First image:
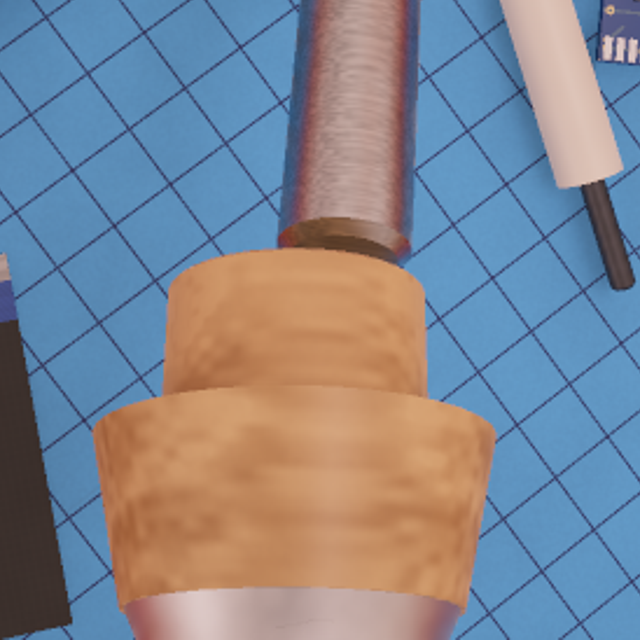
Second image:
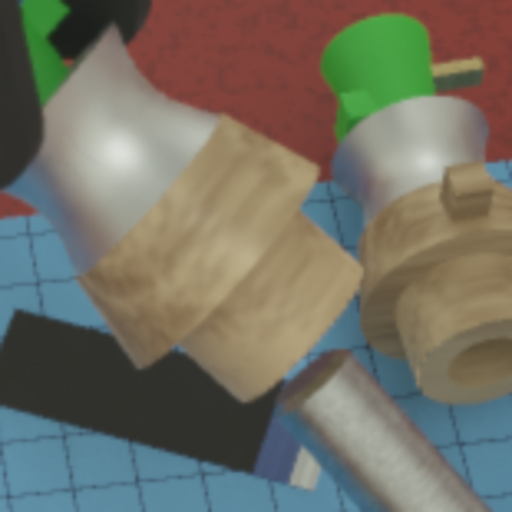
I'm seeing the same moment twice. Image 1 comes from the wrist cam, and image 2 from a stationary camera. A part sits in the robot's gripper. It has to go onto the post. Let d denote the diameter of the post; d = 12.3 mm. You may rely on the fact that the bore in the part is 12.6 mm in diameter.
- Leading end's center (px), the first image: x=296, y=293
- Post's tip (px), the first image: x=343, y=260
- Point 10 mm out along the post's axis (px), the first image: x=336, y=366
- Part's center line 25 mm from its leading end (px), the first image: x=292, y=595
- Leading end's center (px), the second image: x=302, y=335
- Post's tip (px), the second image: x=305, y=376
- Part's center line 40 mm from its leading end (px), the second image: x=65, y=122
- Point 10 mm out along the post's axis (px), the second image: x=252, y=317
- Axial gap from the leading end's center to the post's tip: 3.6 mm
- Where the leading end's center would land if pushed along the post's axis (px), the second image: x=321, y=356
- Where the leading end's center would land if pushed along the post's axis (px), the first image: x=299, y=255
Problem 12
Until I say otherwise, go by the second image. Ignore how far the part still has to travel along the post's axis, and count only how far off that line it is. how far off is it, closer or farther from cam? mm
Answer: farther, 2.4 mm
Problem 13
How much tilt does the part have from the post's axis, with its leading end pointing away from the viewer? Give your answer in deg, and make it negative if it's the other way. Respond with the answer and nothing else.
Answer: -1
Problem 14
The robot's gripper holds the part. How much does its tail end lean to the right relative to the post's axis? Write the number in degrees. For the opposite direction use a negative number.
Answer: -6
